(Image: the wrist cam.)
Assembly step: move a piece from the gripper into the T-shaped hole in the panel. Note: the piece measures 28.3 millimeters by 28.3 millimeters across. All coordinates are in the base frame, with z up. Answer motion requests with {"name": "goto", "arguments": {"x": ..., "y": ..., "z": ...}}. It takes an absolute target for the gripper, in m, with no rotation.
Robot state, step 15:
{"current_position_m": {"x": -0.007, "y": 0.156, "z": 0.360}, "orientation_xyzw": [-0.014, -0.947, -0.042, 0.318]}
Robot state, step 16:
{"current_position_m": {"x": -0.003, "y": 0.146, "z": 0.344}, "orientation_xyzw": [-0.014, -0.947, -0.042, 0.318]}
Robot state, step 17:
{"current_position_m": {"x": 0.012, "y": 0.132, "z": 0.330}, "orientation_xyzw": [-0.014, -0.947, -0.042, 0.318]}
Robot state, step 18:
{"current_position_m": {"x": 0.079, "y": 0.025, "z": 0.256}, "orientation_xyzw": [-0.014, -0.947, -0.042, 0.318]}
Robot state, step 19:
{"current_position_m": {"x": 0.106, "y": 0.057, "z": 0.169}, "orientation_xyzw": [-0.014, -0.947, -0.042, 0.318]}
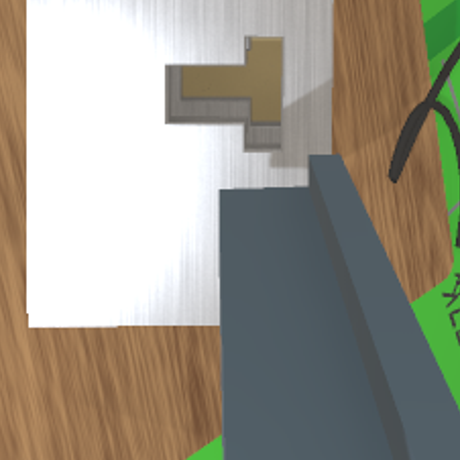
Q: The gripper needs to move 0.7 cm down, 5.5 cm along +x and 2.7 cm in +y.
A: {"name": "goto", "arguments": {"x": 0.161, "y": 0.084, "z": 0.162}}
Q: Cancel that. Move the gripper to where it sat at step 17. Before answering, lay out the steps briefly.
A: Now at {"x": 0.106, "y": 0.057, "z": 0.169}
Move by {"x": -0.094, "y": 0.075, "z": 0.161}
x: 0.106 - 0.094 = 0.012
y: 0.057 + 0.075 = 0.132
z: 0.169 + 0.161 = 0.330
So: {"name": "goto", "arguments": {"x": 0.012, "y": 0.132, "z": 0.330}}
